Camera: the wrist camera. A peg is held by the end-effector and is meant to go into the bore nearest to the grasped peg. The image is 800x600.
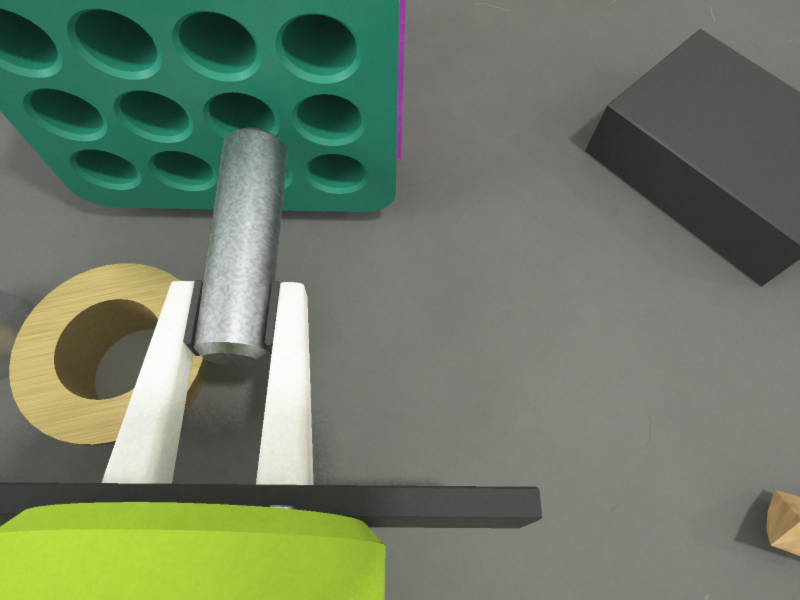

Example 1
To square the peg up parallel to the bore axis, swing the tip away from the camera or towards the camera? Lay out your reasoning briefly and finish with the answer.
If it were straight, the peg would be seen about 52° from end-on
It's seen about 57° from end-on
Its rear end leans 57 - 52 = 5° away from the camera, so its tip points towards the camera
=> away
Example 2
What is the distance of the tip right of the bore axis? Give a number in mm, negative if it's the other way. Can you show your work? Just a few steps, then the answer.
Tip at [256, 142], bore at [241, 119]
Gap along the axis ≈ 6.7 mm
Pushed straight in, it lands at [259, 122]
Its miss has a component of 18.1 px right
Scale that way ≈ 3.96 px/mm
Offset = 18.1 / 3.96 = 4.6 mm
=> 4.6
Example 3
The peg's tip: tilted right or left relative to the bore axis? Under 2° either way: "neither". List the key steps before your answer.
Tip at [256, 142]
50 mm back along its center line: [234, 326]
If it were straight, that would be at [231, 319]
The difference has a component of 4.5 px right
At about 4.57 px/mm, that's 4.5 / 4.57 = 1.0 mm
Its rear end leans asin(1.0 / 50) = 1° that way, so its tip points left
=> neither
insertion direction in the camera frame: [0.01, -0.91, 0.41]
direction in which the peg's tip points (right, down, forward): [0.02, -0.94, 0.33]
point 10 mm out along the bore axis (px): [236, 150]
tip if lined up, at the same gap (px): [238, 140]
